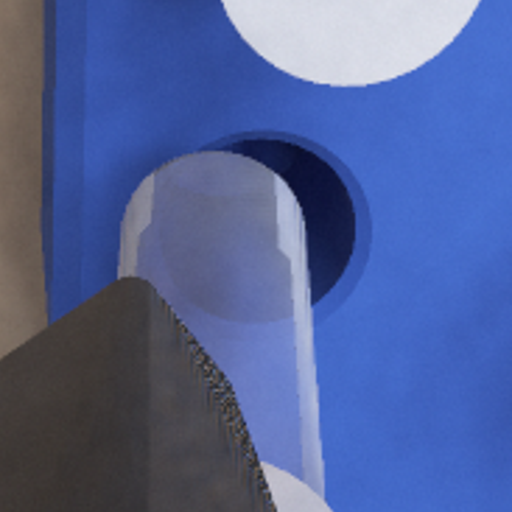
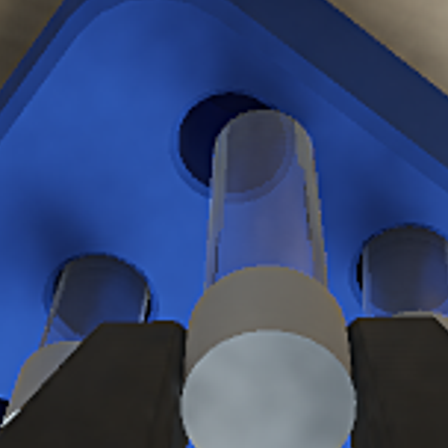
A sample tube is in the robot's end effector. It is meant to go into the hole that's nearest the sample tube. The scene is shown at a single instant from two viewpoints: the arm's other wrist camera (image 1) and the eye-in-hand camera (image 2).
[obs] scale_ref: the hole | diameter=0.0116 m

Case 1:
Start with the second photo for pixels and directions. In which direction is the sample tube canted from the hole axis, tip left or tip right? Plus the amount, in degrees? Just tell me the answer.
Left, 2°
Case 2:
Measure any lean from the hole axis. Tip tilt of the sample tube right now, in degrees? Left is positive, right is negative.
+2°
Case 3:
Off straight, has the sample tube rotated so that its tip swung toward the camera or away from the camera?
Away from the camera
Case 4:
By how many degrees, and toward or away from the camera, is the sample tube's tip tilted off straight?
5 degrees, away from the camera.
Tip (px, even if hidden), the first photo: (213, 231)
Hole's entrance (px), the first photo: (259, 238)
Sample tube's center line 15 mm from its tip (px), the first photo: (212, 343)
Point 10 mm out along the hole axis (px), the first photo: (278, 306)
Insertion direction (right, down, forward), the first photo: [-0.10, -0.48, 0.87]
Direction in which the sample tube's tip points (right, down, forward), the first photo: [-0.01, -0.48, 0.87]
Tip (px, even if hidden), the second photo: (263, 154)
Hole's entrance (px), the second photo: (231, 147)
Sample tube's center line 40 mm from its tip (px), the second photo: (267, 342)
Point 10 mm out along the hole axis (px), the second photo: (225, 189)
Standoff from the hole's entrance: 4 mm
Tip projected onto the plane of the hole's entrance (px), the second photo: (265, 137)
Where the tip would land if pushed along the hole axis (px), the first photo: (207, 203)
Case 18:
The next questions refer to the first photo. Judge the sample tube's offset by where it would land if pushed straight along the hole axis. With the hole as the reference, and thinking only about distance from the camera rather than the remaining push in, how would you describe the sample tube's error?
Closer to the camera than the target
